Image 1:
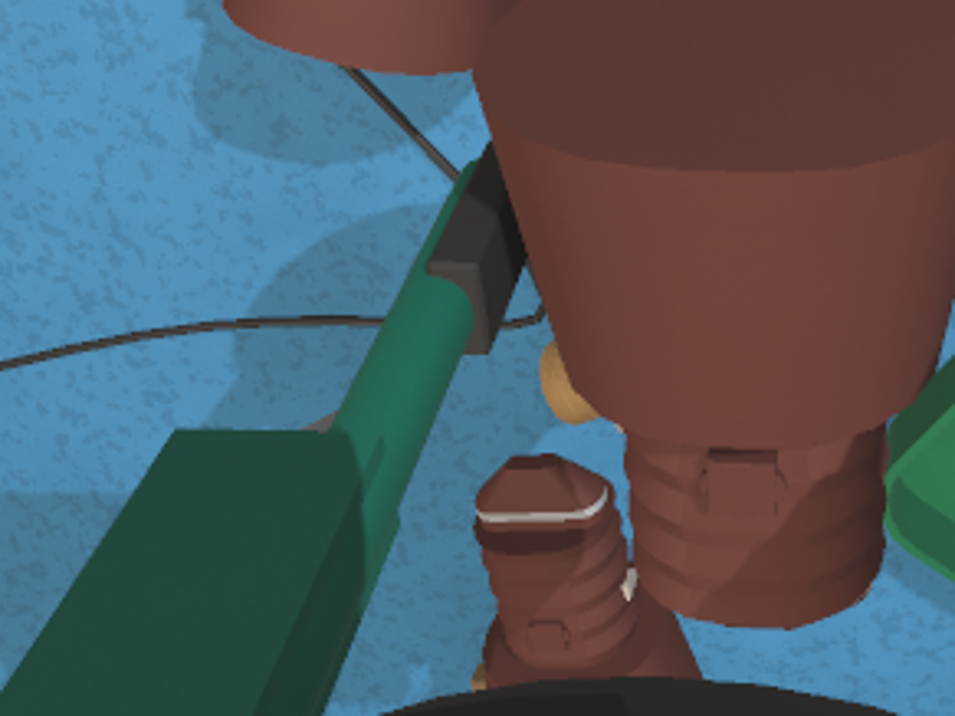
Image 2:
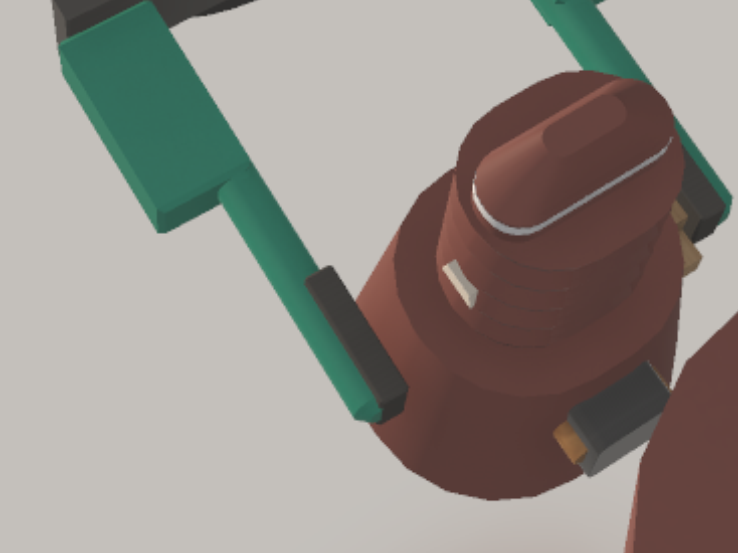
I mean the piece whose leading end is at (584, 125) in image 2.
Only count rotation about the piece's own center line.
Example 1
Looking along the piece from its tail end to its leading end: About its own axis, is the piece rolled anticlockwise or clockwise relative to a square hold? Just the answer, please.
Clockwise
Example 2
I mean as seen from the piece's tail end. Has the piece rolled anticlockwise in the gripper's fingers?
No
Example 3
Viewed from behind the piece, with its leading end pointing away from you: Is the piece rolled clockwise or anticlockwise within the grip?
Clockwise
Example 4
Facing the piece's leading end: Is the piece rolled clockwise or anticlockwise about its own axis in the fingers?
Anticlockwise
